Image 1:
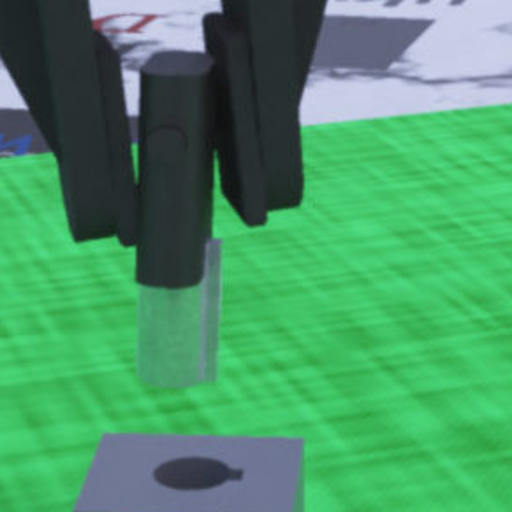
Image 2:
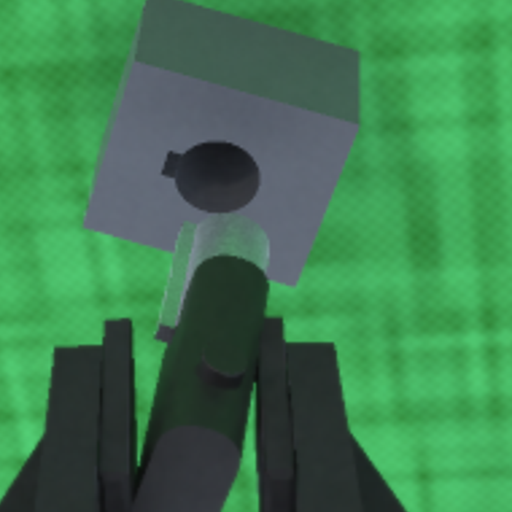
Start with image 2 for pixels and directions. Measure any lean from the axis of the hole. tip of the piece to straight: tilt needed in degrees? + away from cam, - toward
+4°

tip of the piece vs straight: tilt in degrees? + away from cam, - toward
-4°

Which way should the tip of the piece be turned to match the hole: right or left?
Left

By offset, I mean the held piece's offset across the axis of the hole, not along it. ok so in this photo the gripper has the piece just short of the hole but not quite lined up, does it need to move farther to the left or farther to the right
farther to the left

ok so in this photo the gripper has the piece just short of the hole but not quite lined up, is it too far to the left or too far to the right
too far to the right
